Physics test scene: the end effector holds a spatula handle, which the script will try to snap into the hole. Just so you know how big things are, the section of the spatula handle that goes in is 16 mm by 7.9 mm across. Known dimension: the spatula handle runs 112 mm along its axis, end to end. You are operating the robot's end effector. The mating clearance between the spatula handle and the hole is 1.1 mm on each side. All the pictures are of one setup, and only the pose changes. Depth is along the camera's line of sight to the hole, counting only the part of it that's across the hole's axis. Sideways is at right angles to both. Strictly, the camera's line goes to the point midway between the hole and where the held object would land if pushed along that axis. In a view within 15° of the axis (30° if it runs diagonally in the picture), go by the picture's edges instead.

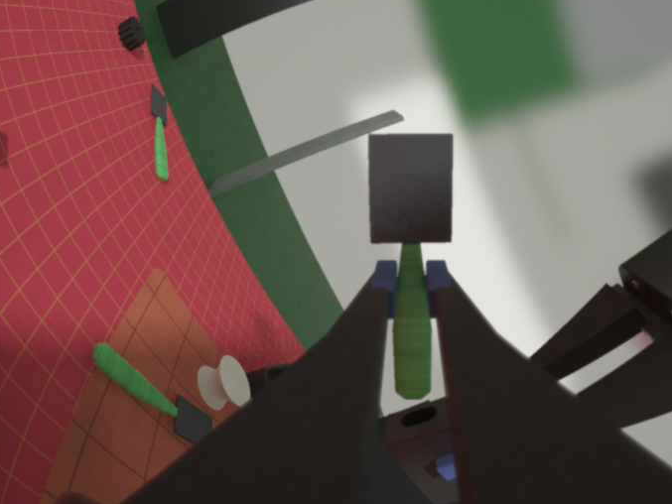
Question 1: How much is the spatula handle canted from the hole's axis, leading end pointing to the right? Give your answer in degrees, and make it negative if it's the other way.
-22
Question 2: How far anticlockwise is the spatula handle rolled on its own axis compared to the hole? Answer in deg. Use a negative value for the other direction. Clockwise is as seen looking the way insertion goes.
0

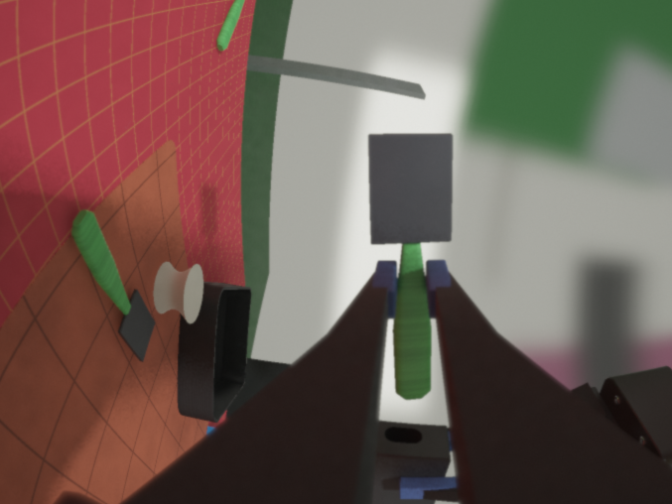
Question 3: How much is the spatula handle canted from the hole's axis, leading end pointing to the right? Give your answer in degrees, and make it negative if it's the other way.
9
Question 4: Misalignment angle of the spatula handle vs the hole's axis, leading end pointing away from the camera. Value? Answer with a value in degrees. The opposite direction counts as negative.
-4
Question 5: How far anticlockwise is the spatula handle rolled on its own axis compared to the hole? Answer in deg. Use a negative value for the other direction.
8

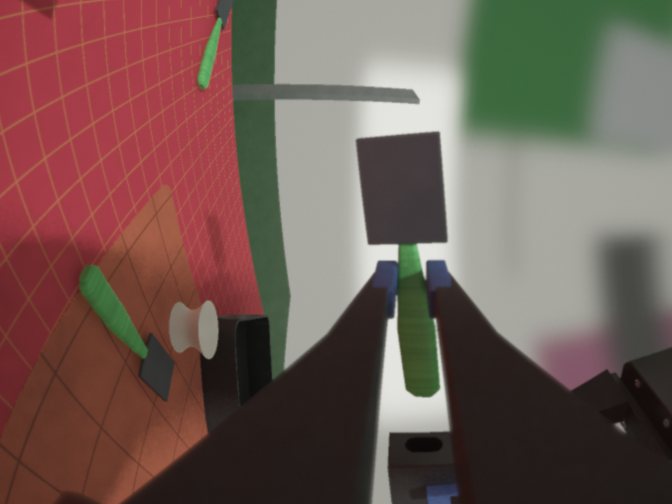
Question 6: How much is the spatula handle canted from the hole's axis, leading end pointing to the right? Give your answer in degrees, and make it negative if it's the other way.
5
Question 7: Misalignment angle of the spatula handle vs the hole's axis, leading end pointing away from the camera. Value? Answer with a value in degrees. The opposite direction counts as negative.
-2
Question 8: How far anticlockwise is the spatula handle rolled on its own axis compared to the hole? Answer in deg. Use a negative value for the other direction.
-10

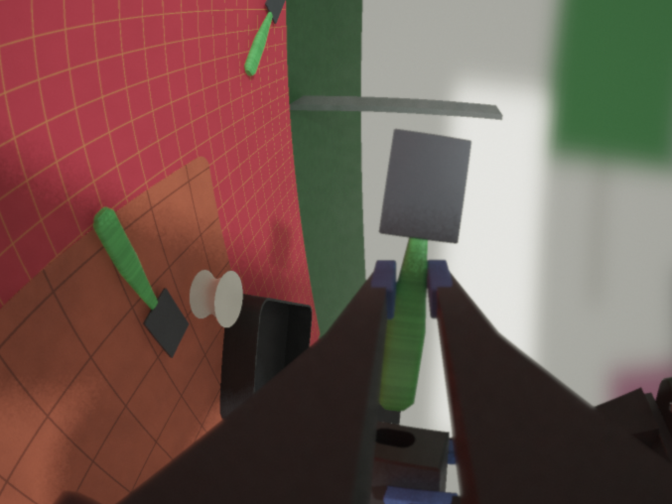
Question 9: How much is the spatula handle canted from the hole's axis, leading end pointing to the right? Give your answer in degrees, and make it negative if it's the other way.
-9
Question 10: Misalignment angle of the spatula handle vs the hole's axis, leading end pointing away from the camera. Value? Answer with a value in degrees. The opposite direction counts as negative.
-11
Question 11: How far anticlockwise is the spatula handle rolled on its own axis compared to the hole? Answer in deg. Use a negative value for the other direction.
14

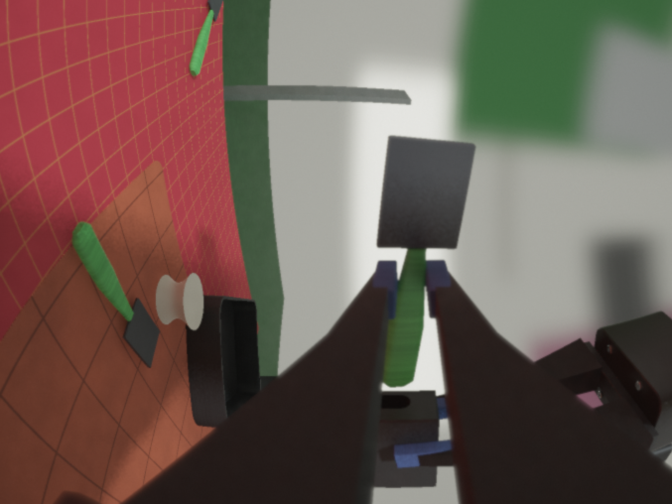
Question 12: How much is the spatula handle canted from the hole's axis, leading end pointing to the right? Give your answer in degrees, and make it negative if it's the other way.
-7
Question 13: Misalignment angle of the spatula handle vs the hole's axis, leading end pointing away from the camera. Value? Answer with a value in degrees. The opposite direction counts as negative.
6
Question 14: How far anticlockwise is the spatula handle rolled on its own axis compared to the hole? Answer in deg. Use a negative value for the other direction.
12

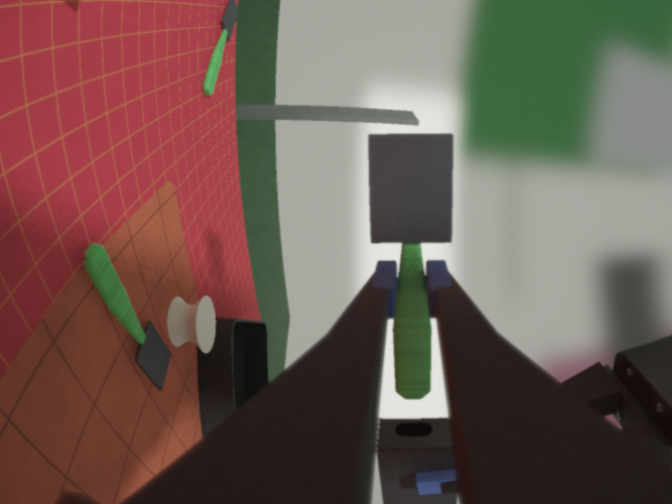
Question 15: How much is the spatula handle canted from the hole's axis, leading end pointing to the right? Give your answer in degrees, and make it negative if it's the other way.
0
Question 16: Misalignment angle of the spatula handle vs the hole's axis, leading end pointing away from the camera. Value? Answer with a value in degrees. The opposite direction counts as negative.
0
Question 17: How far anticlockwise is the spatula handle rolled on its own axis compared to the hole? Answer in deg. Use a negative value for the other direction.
0

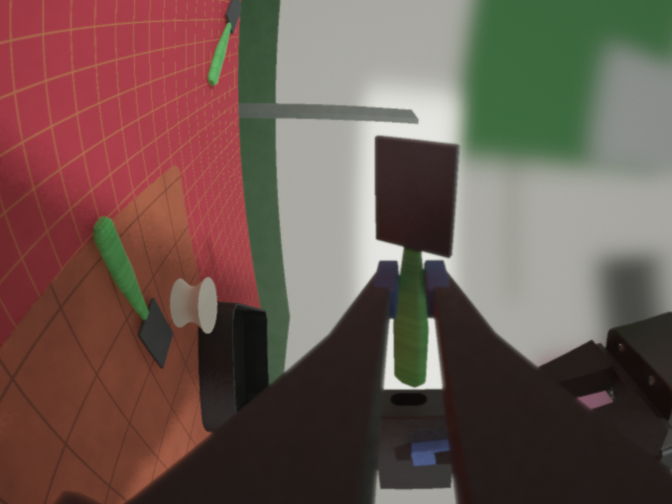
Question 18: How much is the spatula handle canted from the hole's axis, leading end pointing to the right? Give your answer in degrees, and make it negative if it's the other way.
-1
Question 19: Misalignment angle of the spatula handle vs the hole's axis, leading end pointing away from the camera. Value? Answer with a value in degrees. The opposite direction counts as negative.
11
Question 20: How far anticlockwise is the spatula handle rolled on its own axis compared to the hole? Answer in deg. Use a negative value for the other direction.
-27

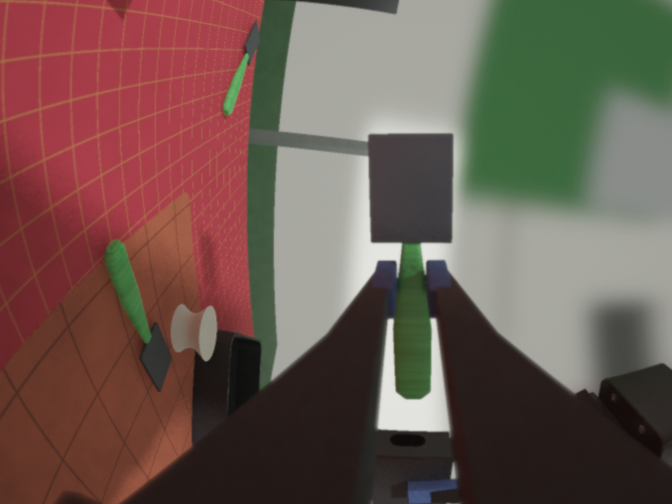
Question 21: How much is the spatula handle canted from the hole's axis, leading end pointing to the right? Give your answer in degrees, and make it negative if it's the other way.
3
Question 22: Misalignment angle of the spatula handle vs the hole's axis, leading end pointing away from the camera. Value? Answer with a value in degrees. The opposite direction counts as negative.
6
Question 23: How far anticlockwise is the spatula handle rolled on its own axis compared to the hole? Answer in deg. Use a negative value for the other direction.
-2
